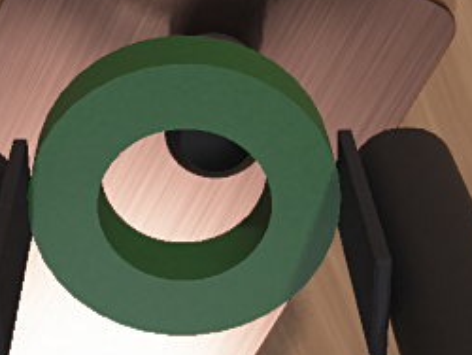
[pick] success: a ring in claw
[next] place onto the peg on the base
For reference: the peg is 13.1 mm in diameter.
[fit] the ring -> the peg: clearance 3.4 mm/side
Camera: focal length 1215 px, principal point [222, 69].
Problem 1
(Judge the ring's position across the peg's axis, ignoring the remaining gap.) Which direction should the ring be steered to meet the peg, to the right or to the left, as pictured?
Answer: It should be steered to the right.
